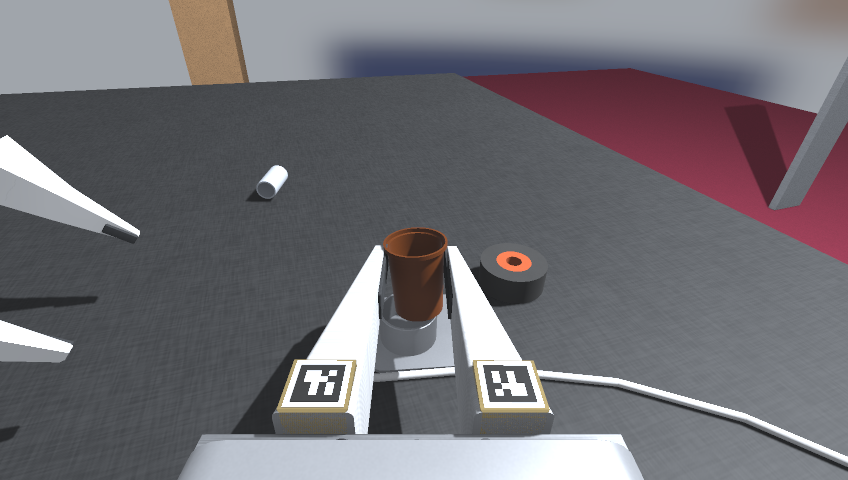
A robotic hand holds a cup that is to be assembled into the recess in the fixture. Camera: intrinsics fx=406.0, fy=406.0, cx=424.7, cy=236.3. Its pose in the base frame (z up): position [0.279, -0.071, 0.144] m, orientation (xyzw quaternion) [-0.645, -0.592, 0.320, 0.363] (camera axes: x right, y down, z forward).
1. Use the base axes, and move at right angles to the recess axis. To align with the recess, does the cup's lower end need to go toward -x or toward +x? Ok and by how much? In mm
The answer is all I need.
1 mm -x
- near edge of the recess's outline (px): [407, 328]
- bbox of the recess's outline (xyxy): [381, 292, 434, 328]
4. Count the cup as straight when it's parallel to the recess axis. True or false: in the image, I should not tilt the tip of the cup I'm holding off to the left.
False
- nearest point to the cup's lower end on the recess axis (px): [408, 304]
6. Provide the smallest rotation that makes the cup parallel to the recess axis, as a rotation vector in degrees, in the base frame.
[-3, 5, 0]
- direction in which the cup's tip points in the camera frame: [0.04, 0.89, 0.46]
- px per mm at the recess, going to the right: 1.9
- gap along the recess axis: 3 mm
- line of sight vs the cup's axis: 53°
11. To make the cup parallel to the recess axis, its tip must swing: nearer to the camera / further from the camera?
further
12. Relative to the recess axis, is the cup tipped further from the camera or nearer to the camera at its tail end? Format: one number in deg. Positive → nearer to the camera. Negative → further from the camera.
-5
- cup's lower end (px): [418, 306]
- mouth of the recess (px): [408, 309]
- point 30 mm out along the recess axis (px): [408, 262]
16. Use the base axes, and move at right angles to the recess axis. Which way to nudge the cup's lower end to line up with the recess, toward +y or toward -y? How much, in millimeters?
5 mm -y
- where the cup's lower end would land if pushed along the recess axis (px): [418, 310]
